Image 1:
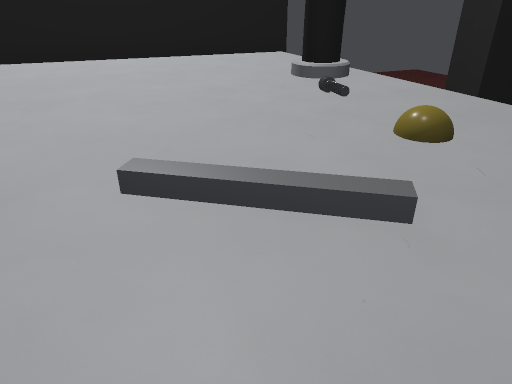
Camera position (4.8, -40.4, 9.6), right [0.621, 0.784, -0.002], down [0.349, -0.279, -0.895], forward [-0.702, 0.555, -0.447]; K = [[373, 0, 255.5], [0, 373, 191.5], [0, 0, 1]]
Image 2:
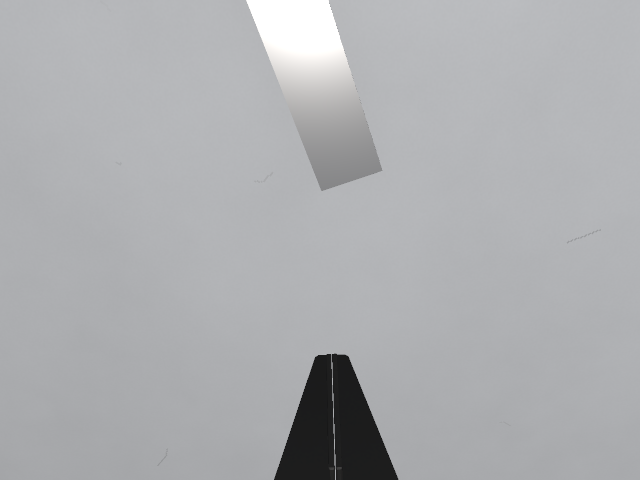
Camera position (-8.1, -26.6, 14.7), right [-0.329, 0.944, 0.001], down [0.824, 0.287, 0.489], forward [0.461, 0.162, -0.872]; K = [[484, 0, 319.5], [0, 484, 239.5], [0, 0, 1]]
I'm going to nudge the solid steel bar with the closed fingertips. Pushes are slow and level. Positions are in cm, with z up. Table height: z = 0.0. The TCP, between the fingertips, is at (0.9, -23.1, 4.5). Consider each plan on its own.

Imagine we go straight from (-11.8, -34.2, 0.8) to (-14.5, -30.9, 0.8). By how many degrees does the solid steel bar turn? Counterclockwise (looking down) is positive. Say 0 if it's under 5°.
-20

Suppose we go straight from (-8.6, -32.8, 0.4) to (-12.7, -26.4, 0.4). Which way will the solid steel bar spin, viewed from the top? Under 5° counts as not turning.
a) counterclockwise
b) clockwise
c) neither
b
